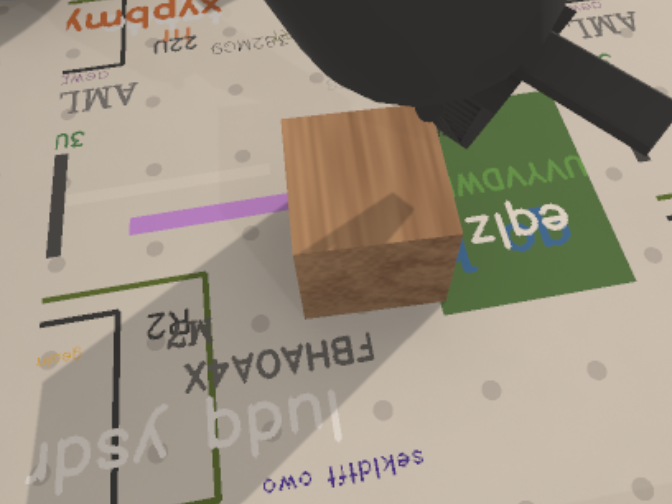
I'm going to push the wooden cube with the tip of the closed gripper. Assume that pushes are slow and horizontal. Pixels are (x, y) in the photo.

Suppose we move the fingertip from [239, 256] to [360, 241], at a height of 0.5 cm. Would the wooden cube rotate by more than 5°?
No.
